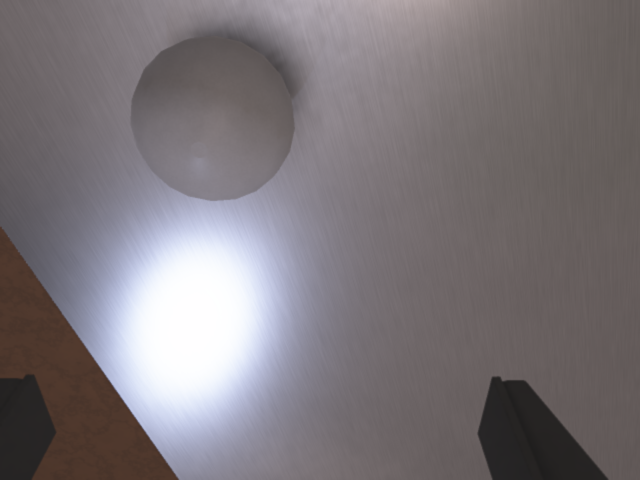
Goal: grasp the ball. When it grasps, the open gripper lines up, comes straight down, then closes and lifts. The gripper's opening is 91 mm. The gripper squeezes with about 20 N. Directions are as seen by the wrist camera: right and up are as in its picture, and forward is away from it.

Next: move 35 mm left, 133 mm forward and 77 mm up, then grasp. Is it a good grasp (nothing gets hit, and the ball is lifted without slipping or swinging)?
Yes.

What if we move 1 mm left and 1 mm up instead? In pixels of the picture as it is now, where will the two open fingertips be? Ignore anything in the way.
(43, 397) and (480, 399)
